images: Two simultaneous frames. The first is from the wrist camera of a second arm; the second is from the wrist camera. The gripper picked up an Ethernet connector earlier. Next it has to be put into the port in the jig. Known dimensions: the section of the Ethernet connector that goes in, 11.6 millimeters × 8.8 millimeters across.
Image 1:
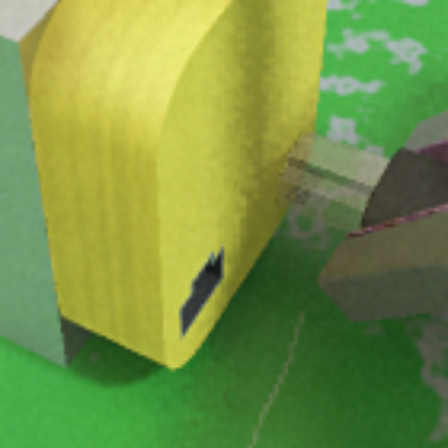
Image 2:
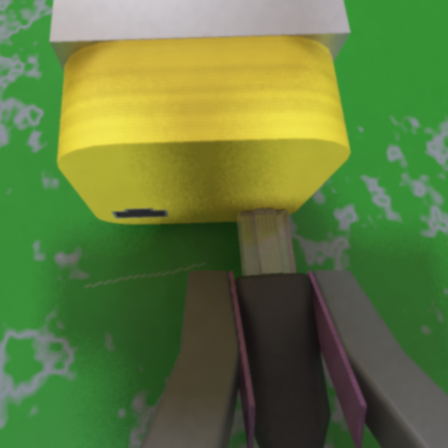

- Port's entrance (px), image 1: [202, 292]
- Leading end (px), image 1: [292, 167]
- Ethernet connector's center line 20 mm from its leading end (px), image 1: [408, 211]
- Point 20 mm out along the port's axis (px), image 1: [325, 348]
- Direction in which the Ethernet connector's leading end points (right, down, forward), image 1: [-0.88, -0.34, 0.34]
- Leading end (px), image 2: [261, 212]
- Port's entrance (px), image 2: [140, 214]
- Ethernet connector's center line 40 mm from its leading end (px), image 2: [284, 402]
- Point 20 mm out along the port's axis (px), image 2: [140, 302]
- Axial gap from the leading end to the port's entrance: 0 mm
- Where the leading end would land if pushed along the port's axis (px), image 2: [261, 211]
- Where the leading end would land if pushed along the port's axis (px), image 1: [291, 167]

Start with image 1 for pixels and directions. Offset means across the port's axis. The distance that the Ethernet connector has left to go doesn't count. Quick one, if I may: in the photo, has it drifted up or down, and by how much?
Up, 23 mm

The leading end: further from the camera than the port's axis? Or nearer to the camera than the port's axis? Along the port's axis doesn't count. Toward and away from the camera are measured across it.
Further

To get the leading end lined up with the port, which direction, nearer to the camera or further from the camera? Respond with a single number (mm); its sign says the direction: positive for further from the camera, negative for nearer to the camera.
-19

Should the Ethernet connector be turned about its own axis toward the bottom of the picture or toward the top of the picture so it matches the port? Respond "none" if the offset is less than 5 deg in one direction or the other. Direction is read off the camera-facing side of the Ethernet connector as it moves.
none

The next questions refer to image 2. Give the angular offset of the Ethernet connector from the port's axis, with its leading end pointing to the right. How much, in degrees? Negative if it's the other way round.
-1

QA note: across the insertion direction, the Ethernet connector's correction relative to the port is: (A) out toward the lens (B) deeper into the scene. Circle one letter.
A

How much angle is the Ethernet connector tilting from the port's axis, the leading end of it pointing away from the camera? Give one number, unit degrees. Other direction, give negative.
1
